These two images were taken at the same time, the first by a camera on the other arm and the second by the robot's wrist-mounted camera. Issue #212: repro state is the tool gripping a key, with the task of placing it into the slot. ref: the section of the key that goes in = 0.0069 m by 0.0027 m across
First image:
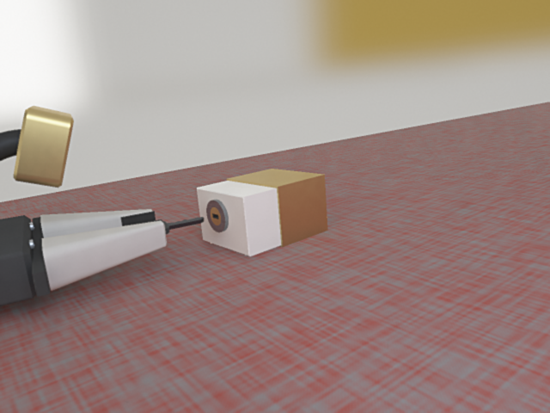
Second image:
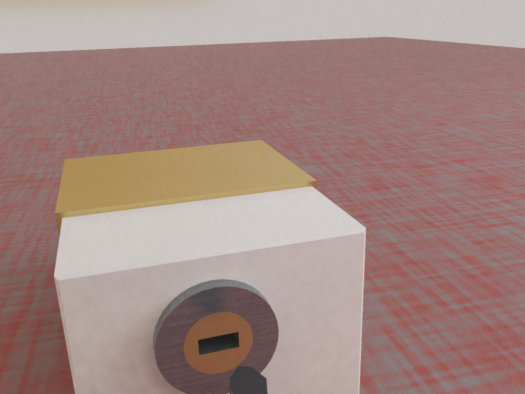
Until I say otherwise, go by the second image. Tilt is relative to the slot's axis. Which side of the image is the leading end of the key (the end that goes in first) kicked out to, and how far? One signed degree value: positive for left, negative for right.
-14°
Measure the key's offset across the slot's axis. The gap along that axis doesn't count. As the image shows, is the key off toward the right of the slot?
Yes
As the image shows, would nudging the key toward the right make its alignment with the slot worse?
Yes
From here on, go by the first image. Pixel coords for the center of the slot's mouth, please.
(215, 216)
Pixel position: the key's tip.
(203, 219)
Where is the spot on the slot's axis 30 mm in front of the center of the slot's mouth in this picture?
(177, 227)
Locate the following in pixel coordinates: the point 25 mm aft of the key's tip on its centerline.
(166, 226)
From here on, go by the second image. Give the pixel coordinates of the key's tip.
(244, 373)
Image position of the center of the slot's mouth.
(218, 343)
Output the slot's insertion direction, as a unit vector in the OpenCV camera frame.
[-0.29, -0.31, 0.90]
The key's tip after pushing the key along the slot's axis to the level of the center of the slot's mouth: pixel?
(228, 336)
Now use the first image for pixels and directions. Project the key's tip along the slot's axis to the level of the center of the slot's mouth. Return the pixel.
(217, 215)
